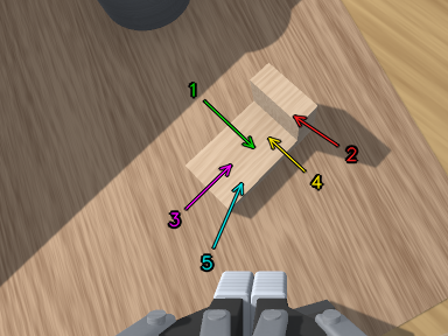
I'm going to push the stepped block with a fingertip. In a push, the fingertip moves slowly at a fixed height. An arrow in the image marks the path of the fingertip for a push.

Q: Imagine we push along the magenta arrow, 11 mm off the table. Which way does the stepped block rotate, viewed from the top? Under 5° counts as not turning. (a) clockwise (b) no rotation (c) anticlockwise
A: b
